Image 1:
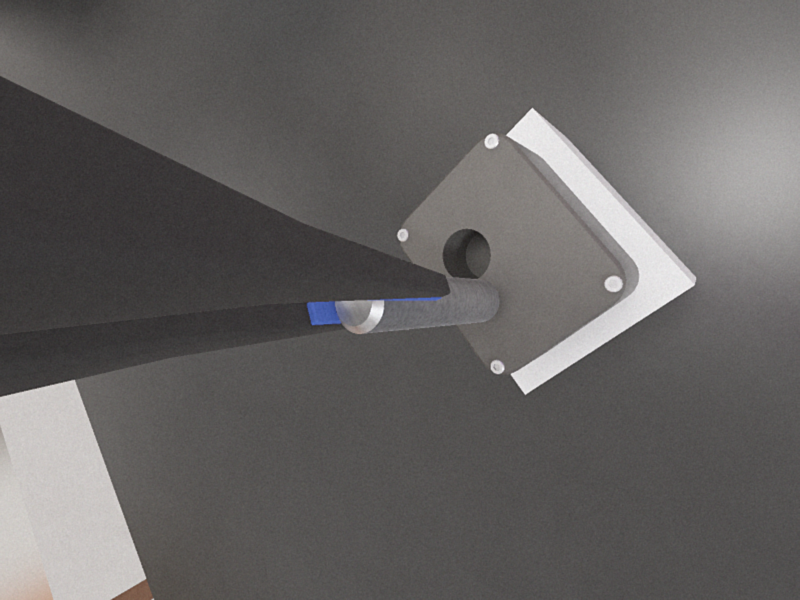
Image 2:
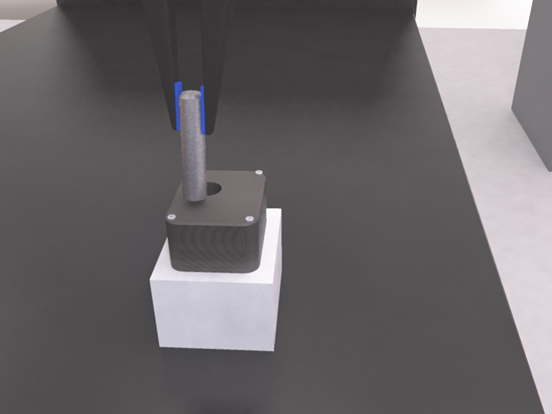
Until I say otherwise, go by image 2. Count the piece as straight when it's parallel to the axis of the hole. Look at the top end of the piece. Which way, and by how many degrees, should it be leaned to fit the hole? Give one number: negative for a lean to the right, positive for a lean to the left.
+2.8°
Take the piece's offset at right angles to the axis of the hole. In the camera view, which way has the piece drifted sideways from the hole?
To the left
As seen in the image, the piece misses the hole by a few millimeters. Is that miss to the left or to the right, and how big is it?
To the left, 9.0 mm
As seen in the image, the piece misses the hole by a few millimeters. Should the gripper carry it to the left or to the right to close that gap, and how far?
To the right, 9.0 mm
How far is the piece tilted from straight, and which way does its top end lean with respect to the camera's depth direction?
4.2 degrees, top end away from the camera
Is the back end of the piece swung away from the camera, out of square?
Yes
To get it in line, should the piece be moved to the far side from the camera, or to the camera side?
To the far side from the camera, 16.9 mm.
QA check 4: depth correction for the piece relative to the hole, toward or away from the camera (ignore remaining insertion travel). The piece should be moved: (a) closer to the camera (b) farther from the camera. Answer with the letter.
b
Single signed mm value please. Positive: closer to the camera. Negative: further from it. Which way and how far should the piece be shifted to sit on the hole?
-16.9
